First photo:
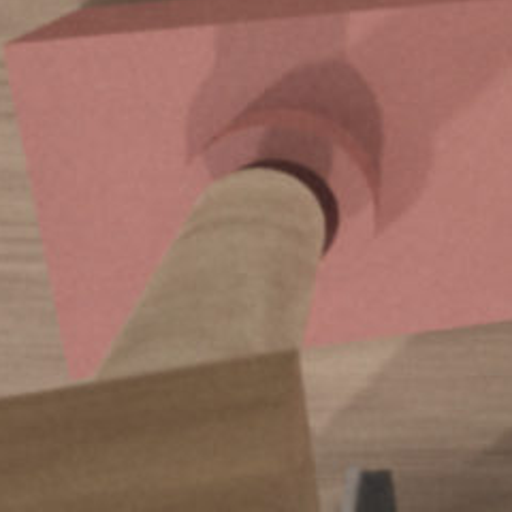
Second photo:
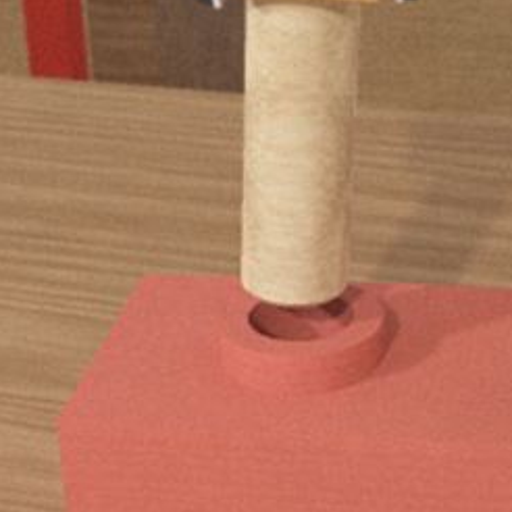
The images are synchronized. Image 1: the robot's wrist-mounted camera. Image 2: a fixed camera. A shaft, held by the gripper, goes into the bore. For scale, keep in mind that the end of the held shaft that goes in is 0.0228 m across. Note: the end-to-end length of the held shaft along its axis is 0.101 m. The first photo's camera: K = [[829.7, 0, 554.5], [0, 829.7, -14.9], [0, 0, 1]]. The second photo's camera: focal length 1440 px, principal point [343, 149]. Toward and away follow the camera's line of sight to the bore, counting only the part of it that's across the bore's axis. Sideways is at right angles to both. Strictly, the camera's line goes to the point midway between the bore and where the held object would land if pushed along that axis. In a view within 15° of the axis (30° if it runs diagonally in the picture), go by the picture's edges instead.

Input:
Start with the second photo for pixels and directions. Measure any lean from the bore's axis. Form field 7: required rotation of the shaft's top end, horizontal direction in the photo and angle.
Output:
Left, 3.9°

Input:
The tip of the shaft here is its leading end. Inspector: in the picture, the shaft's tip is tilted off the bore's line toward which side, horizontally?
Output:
Left

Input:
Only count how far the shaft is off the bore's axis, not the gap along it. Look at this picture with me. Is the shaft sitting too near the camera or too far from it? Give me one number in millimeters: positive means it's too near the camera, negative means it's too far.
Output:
-1.7 mm

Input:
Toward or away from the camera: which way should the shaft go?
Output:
Toward the camera

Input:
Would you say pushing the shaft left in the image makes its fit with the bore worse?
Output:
Yes

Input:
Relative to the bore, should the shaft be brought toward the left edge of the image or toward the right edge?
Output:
It should be brought toward the right edge.
